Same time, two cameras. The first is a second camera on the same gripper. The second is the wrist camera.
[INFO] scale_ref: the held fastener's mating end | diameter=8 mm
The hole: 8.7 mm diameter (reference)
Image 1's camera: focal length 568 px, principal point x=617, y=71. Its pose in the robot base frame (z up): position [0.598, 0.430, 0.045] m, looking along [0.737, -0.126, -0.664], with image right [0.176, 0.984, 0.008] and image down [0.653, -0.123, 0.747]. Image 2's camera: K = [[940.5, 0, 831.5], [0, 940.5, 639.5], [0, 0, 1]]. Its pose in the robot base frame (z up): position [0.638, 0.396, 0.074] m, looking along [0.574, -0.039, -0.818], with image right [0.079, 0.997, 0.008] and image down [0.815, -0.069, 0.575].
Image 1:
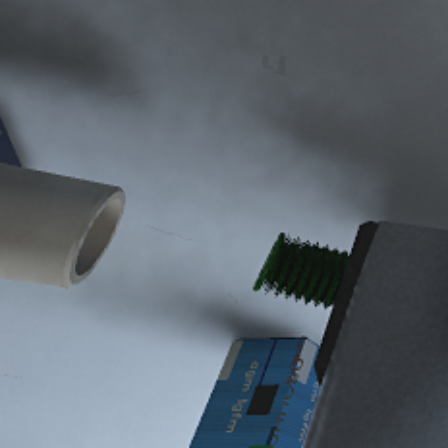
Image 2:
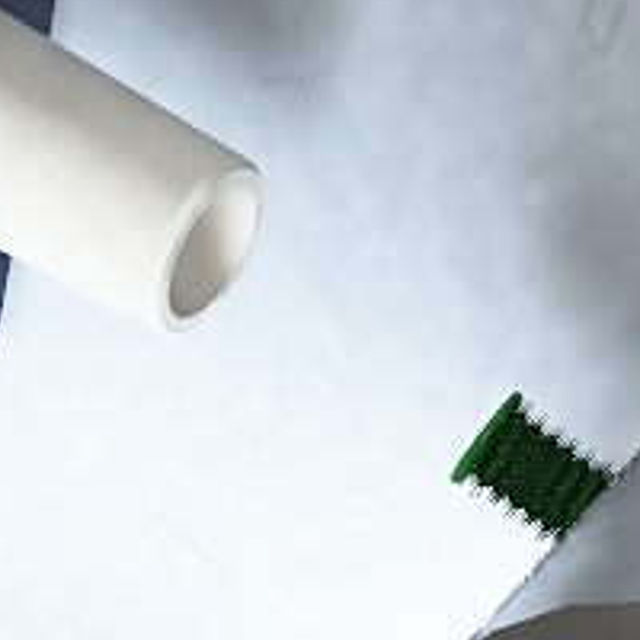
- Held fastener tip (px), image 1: x=266, y=260
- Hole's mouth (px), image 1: x=99, y=236
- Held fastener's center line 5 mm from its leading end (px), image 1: x=305, y=271
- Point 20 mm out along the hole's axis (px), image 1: x=286, y=268
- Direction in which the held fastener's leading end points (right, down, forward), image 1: [-0.81, -0.42, -0.41]
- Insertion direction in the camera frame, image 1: [-0.88, -0.31, -0.36]
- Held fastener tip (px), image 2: x=482, y=435
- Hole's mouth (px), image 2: x=213, y=252
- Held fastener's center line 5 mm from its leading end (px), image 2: x=545, y=480
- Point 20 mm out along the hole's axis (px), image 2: x=530, y=432
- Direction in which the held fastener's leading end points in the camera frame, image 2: [-0.75, -0.57, -0.34]
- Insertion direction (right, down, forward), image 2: [-0.83, -0.46, -0.33]
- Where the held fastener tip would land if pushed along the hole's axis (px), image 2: x=216, y=286
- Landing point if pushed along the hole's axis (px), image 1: x=110, y=232
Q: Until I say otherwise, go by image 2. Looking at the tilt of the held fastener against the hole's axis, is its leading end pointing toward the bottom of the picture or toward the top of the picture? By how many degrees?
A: 7.6° up
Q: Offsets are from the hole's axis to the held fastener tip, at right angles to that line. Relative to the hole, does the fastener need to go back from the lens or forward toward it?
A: Forward toward the lens, 3 mm.
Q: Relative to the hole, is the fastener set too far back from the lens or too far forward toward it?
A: Too far back from the lens, 3 mm.
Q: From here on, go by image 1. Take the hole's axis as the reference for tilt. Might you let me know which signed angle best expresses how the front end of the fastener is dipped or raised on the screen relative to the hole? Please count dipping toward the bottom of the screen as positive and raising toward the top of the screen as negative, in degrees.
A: -5.2°
